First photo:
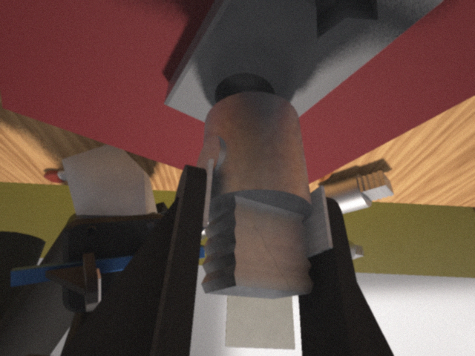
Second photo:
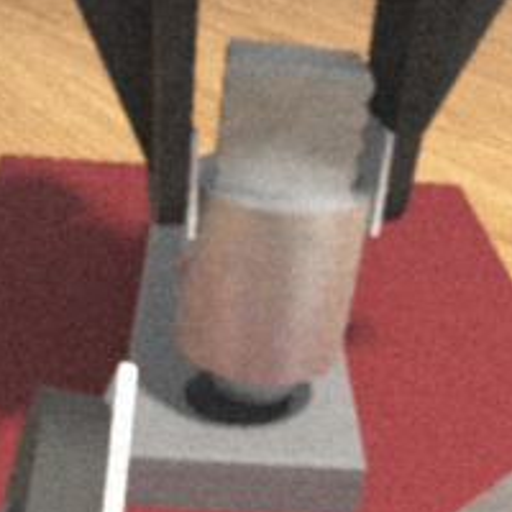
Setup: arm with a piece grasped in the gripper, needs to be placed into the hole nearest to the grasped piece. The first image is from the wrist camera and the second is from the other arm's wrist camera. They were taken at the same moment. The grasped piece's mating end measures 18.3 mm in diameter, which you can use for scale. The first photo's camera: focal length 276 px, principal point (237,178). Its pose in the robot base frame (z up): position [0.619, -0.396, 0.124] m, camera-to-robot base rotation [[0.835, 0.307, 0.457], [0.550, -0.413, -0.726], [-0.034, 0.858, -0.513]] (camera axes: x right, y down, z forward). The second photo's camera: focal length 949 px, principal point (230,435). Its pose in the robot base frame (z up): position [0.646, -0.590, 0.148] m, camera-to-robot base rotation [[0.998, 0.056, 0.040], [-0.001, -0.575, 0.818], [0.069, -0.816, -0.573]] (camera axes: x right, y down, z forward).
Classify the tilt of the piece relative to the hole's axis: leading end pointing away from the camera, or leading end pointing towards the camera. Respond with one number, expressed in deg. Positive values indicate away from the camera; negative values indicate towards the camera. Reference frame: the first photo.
-1
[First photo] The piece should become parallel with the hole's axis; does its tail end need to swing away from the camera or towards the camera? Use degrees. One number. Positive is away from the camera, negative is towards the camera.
-1
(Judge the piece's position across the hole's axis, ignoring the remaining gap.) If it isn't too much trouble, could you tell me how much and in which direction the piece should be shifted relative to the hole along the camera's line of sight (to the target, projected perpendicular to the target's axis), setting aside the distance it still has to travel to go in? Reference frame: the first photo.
1.1 mm toward the camera
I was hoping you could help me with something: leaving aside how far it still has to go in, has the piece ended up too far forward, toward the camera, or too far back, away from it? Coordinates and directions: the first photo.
back
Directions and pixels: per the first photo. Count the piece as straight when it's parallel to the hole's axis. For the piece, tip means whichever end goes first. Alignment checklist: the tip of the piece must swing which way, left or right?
right
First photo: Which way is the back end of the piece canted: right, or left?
It's canted right.
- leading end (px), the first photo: (250,106)
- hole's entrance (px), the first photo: (244,98)
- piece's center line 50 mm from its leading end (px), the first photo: (256,267)
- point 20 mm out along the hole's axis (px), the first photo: (243,148)
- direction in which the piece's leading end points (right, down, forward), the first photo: [0.00, -0.87, 0.50]
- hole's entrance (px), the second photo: (237,394)
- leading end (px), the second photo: (251,383)
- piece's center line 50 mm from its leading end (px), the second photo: (292,94)
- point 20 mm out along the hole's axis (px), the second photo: (246,293)
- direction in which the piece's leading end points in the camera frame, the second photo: [-0.11, 0.82, 0.57]
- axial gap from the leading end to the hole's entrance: 2.4 mm
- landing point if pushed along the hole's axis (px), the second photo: (250,395)
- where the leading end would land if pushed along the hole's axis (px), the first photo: (250,101)
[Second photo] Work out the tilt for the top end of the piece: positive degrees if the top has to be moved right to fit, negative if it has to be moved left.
-2°
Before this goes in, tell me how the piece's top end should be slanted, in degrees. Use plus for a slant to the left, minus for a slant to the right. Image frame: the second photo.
+2°
